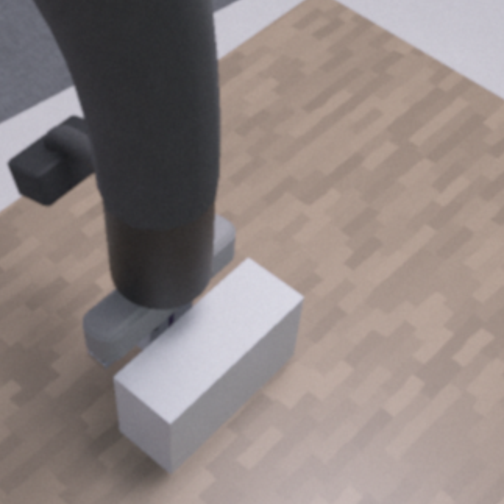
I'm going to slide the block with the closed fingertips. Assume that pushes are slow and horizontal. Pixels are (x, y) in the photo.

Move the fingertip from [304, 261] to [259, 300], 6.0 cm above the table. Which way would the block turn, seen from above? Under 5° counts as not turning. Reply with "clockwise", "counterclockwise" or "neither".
neither
